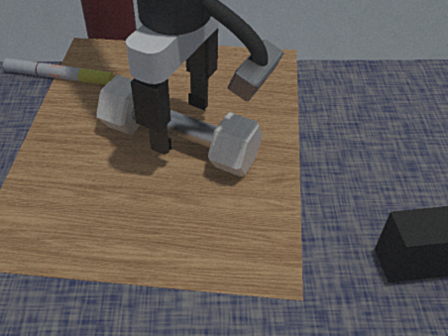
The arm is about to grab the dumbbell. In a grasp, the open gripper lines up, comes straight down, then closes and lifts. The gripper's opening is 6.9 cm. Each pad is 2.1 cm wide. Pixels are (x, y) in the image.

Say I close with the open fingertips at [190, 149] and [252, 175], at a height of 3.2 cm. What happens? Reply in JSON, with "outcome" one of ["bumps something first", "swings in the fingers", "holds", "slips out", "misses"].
{"outcome": "slips out"}
